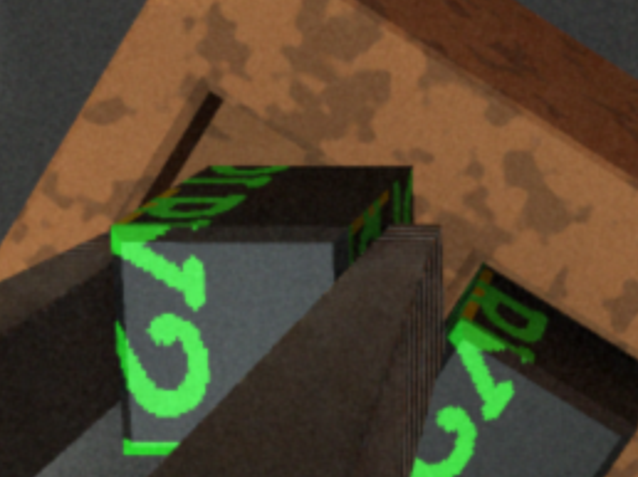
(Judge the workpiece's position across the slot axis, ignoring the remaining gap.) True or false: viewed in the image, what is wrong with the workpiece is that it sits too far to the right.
True
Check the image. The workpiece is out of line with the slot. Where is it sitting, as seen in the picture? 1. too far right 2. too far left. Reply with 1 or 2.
1
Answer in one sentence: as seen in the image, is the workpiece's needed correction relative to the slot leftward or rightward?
Its needed correction is leftward.
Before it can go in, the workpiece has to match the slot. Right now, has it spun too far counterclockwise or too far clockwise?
counterclockwise
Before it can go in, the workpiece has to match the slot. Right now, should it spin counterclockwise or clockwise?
clockwise
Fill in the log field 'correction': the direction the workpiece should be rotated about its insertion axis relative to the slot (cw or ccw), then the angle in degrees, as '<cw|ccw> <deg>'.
cw 33.7
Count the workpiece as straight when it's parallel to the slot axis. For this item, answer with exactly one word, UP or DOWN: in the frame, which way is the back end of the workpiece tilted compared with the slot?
UP
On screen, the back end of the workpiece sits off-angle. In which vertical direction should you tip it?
Down
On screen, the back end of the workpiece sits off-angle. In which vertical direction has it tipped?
Up
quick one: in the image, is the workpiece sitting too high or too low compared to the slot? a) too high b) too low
b
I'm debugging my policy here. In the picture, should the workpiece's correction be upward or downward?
Upward
